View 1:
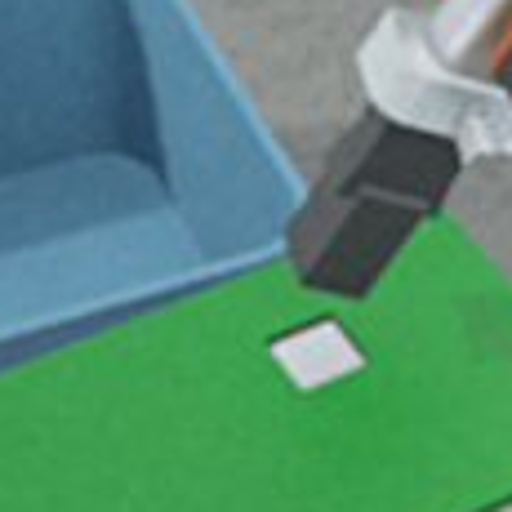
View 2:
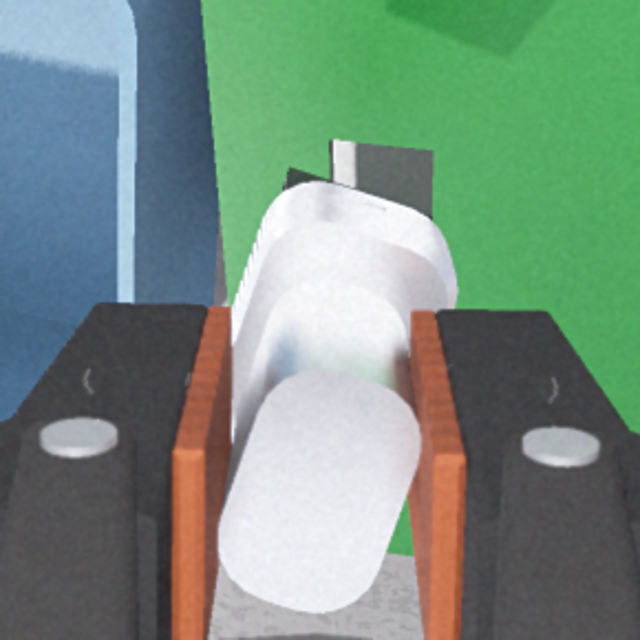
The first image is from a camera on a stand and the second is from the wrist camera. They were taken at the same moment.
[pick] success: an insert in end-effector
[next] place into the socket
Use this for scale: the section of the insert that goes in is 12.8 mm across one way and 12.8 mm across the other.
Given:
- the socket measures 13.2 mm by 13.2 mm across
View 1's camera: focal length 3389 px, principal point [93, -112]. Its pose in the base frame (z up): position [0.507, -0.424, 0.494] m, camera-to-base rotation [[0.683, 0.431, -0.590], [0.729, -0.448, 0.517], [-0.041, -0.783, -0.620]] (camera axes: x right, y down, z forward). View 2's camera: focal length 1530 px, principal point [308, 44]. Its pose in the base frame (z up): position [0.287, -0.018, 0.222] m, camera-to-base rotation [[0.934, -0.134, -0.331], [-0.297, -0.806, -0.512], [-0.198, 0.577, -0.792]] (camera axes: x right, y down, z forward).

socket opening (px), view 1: [317, 349]
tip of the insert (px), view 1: [320, 268]
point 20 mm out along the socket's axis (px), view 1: [317, 265]
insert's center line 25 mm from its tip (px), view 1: [395, 165]
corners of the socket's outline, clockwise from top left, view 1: [264, 339], [331, 311], [371, 360], [303, 389]
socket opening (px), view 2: [381, 185]
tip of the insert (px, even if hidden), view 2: [323, 231]
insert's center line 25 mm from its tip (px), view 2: [321, 295]
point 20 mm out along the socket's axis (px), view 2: [353, 295]
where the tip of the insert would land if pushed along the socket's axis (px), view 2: [343, 159]
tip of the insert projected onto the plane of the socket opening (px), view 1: [320, 324]

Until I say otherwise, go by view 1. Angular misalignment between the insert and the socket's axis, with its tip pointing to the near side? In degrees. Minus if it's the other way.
5

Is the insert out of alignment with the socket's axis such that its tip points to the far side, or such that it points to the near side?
near side

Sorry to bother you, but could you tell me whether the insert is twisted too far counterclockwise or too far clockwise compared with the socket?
Clockwise

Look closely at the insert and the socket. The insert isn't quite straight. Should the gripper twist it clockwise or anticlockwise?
anticlockwise

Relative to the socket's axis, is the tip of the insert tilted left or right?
left

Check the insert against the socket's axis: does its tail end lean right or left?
right

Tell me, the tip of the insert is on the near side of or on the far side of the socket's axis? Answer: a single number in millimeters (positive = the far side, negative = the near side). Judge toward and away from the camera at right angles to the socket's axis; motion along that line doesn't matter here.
6.0

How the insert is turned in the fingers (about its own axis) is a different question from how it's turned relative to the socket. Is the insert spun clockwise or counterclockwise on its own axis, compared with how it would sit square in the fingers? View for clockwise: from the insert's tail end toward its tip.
clockwise

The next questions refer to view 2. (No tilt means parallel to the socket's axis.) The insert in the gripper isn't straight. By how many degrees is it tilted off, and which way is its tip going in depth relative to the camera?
29°, tip away from the camera

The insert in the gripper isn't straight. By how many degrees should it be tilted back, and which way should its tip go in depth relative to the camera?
29°, tip toward the camera

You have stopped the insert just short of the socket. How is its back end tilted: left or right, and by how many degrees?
Right, 5°

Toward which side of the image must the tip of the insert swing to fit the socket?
Right
